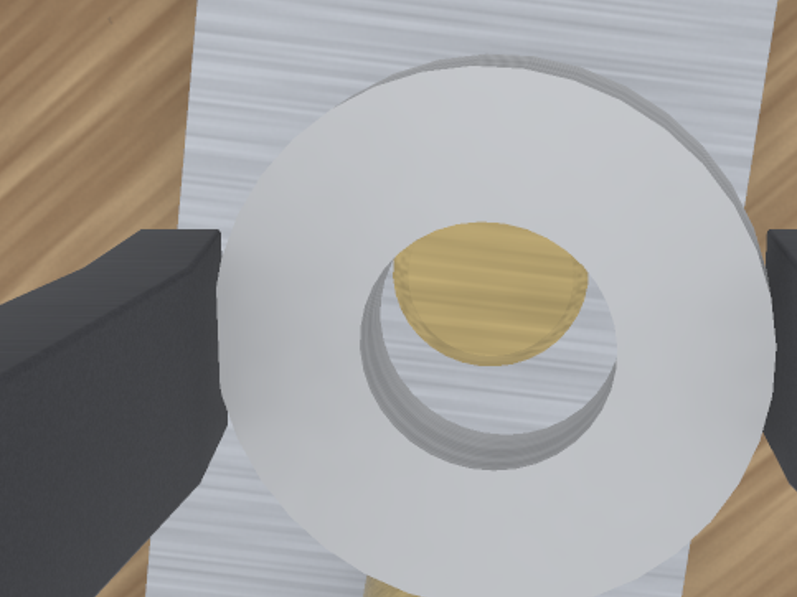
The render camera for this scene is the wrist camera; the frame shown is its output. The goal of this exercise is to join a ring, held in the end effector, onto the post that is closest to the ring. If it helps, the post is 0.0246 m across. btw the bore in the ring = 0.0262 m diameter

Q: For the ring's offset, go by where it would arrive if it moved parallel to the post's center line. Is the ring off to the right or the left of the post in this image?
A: The right
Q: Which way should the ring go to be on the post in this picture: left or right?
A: left
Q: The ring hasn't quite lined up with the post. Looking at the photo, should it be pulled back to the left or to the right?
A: It should be pulled back to the left.
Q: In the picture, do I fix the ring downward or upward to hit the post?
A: Fix it downward in the picture.
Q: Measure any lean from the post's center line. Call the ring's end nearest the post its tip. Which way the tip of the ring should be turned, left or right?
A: It should be turned to the left.
